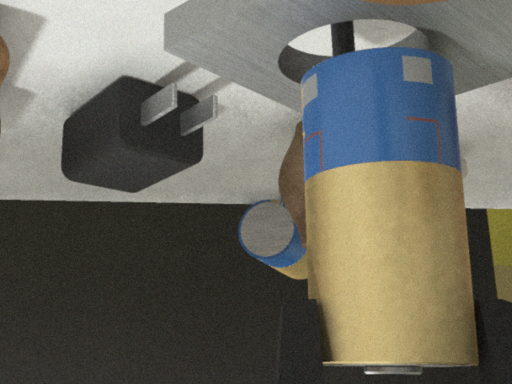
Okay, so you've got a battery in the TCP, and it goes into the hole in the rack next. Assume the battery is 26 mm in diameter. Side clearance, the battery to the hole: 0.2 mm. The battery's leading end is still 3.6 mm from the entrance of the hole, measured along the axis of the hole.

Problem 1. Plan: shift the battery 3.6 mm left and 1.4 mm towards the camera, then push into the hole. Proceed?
Not yet. Swing the battery's back end 3° towards the camera, pivoting on its tip. Then make that move, and push it straight in.
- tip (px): (374, 77)
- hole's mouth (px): (352, 57)
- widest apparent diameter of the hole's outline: 153 px
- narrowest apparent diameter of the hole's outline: 68 px
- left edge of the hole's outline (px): (278, 66)
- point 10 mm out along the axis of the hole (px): (356, 109)
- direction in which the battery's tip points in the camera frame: [0.01, -0.97, 0.24]
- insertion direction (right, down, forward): [0.01, -0.96, 0.29]
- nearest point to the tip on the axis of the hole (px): (353, 76)
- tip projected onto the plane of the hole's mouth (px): (373, 59)
